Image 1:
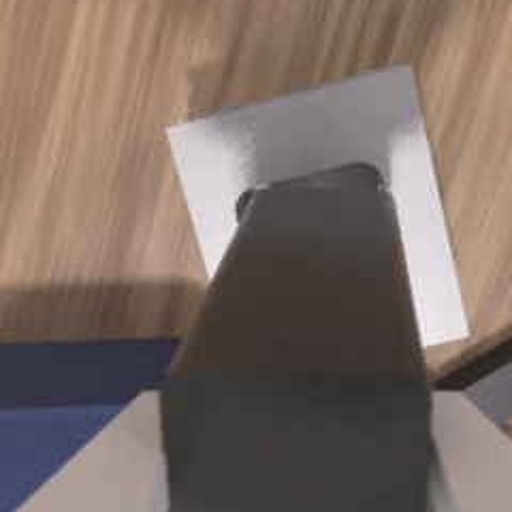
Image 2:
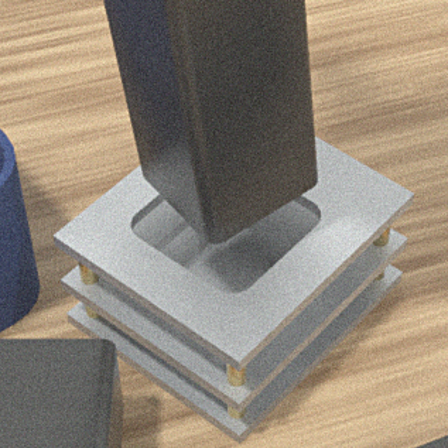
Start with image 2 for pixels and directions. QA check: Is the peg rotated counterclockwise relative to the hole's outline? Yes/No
No
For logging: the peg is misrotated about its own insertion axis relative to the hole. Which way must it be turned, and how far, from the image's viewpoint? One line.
counterclockwise 14.3 degrees
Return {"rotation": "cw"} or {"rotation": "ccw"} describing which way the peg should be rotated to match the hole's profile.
{"rotation": "ccw"}
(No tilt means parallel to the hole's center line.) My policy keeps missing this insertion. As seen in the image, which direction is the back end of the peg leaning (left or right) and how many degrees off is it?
Left, 5.5 degrees
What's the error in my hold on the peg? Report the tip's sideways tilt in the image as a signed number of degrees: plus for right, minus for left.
5.5°
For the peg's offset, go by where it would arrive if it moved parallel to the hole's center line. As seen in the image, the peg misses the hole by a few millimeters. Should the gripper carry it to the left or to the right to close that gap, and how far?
To the left, 1 mm
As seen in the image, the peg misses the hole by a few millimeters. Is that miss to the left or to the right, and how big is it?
To the right, 1 mm
